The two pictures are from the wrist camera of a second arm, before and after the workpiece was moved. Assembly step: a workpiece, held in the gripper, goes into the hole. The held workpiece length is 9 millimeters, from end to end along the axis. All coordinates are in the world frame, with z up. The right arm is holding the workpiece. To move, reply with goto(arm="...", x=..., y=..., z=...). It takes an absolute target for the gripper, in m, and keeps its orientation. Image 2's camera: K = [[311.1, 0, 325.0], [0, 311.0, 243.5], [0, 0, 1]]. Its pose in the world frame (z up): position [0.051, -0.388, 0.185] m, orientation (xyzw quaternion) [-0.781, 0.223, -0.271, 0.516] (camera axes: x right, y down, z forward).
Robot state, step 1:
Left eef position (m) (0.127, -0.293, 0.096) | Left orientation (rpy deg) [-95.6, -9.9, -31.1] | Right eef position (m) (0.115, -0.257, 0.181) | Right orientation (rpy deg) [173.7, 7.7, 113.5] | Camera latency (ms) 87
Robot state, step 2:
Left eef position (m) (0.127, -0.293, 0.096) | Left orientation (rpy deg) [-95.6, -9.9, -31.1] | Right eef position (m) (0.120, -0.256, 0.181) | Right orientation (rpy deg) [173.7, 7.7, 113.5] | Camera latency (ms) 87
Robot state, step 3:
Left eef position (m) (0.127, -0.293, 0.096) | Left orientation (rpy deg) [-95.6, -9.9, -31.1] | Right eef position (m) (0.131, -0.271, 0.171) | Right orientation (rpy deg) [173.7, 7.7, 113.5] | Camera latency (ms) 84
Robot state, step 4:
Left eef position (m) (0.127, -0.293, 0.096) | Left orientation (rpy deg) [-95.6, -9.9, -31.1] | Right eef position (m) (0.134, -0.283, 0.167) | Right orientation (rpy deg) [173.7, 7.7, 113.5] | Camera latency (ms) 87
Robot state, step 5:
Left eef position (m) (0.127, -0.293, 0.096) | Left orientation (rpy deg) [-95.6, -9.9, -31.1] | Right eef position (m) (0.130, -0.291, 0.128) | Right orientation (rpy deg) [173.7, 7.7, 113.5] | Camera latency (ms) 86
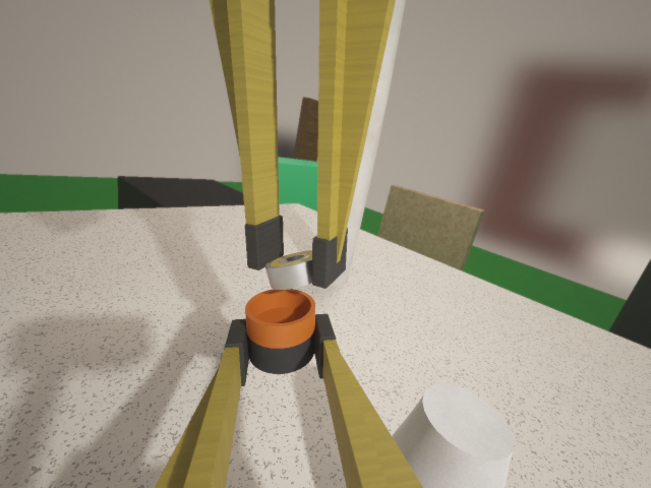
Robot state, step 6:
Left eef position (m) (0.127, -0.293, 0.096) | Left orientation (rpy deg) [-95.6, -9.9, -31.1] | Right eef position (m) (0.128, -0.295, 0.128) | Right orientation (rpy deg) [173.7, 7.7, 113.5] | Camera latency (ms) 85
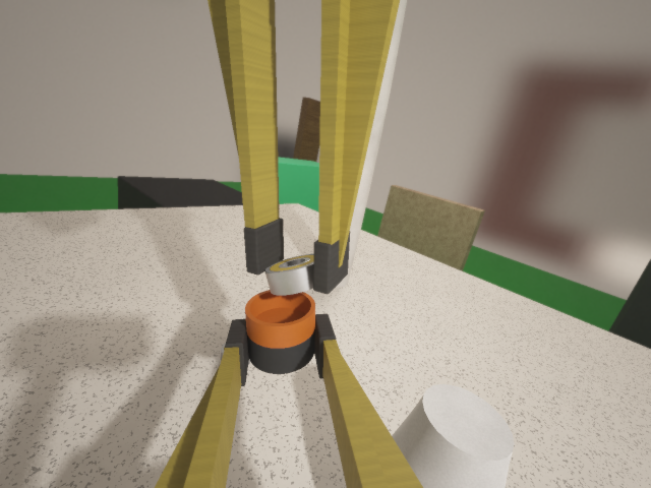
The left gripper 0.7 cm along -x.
goto(arm="left", x=0.120, y=-0.293, z=0.096)
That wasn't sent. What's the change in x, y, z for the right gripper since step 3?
(-0.003, -0.024, -0.043)
